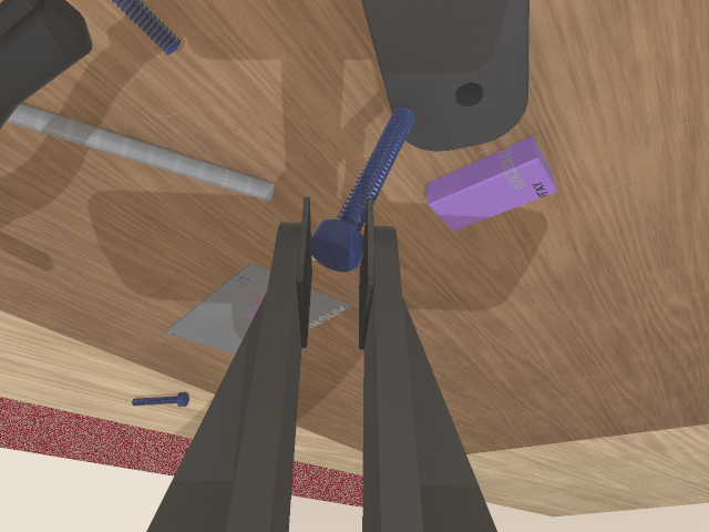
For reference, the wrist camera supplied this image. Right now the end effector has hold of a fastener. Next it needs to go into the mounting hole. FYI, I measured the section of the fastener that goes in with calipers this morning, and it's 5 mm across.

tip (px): (404, 116)
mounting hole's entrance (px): (469, 94)
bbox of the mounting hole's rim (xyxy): [454, 82, 484, 106]
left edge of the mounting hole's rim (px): (454, 97)
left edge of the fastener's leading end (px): (393, 115)
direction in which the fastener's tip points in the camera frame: [0.37, -0.77, 0.52]
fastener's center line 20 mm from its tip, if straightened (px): (408, 187)
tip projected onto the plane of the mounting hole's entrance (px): (403, 104)
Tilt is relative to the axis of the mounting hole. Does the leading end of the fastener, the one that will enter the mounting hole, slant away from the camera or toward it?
away
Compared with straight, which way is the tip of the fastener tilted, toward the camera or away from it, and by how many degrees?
Away from the camera, 5.4°
